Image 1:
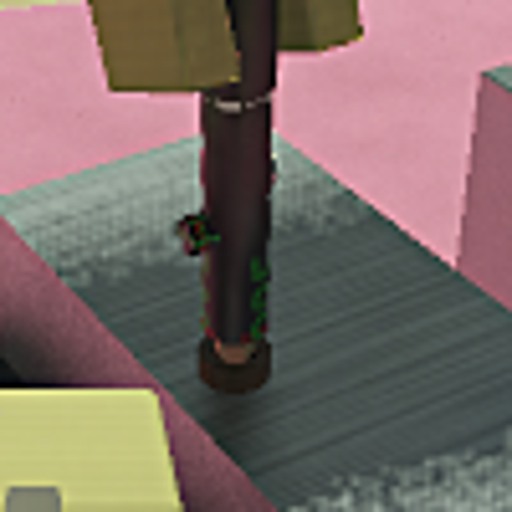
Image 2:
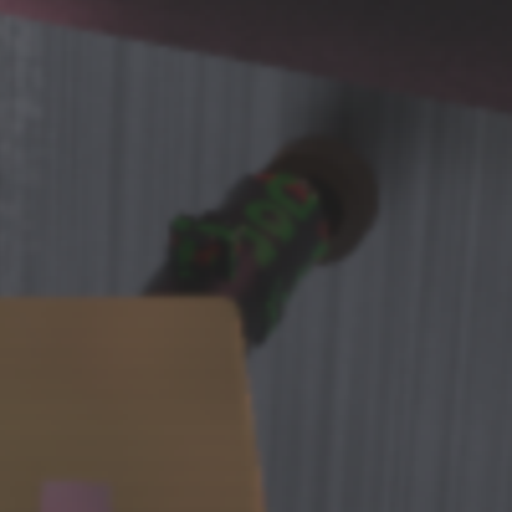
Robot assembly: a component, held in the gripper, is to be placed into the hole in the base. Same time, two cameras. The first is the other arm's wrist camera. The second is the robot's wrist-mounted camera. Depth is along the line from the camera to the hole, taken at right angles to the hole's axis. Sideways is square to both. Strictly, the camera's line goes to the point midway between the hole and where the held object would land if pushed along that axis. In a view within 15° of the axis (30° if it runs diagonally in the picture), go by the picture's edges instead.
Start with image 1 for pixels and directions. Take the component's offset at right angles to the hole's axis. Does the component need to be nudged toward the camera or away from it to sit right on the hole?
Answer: Away from it
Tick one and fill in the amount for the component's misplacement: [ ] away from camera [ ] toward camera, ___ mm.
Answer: Toward camera, 1.4 mm
